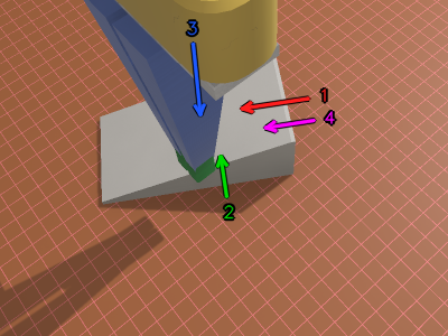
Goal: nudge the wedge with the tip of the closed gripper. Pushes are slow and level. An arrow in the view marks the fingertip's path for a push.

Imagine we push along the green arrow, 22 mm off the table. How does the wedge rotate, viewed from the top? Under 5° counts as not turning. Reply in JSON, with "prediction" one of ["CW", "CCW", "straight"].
{"prediction": "straight"}
